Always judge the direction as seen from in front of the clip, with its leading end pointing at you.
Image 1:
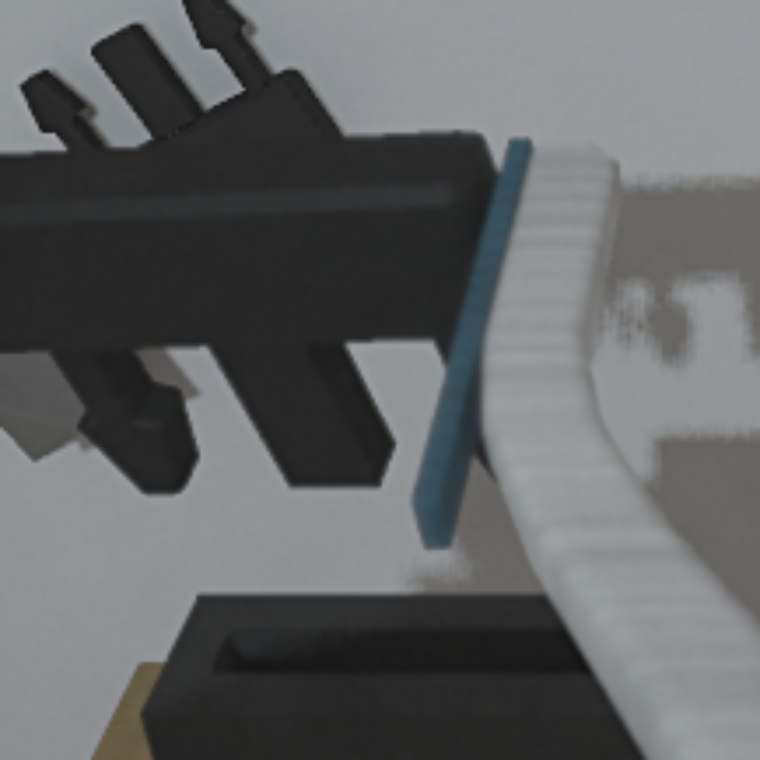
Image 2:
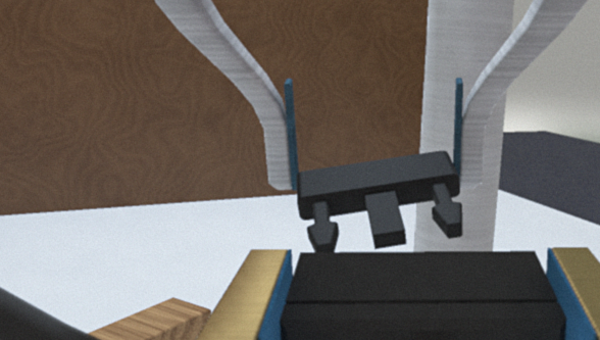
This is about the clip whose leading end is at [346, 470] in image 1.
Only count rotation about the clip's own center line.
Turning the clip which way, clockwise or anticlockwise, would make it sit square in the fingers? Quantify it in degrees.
Clockwise, 4.9°
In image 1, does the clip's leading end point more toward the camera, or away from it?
Away
